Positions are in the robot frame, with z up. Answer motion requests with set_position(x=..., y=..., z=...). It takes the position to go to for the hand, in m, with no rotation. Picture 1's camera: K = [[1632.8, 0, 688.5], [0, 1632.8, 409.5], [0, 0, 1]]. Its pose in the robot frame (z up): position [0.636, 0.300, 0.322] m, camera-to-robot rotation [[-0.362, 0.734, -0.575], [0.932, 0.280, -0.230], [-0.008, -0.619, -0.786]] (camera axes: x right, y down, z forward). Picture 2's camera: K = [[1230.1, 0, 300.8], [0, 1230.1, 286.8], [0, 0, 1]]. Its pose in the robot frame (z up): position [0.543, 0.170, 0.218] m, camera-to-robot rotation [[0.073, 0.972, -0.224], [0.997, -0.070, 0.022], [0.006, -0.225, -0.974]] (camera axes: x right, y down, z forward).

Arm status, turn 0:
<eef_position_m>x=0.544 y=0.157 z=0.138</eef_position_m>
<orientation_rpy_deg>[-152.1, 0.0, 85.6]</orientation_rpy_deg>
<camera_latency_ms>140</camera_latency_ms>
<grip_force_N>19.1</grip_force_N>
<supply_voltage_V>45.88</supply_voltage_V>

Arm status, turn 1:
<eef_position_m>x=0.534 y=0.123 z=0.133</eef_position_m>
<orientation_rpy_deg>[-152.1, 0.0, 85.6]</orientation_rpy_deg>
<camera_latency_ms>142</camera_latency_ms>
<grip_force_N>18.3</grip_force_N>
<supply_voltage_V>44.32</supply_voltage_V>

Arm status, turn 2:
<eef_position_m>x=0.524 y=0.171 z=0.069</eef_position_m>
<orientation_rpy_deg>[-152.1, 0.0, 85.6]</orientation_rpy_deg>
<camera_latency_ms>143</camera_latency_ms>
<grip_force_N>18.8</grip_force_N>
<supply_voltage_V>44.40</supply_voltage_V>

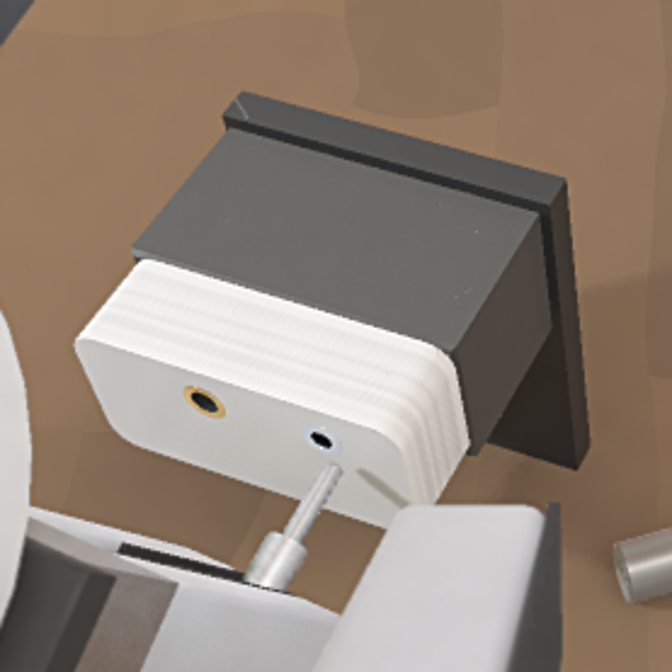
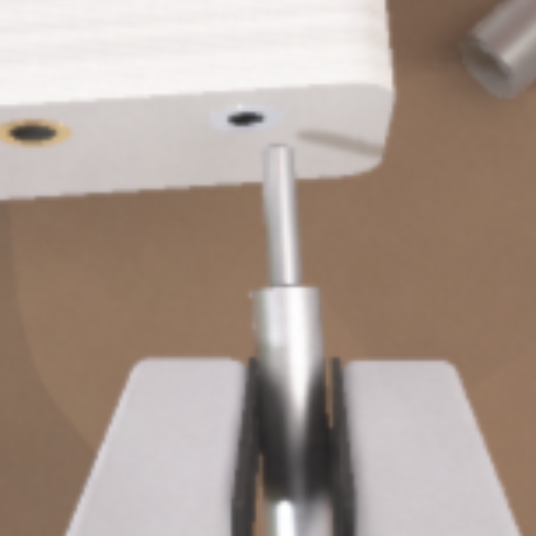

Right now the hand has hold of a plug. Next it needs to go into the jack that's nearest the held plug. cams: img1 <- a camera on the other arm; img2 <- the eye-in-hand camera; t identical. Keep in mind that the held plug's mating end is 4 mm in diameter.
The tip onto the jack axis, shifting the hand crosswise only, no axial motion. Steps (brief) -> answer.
Now at x=0.524 y=0.171 z=0.069
Move by x=0.000 y=-0.004 z=0.003
x: 0.524 + 0.000 = 0.524
y: 0.171 - 0.004 = 0.167
z: 0.069 + 0.003 = 0.072
So: set_position(x=0.524, y=0.167, z=0.072)
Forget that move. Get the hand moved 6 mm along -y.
set_position(x=0.524, y=0.165, z=0.069)
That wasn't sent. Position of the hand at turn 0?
x=0.544 y=0.157 z=0.138
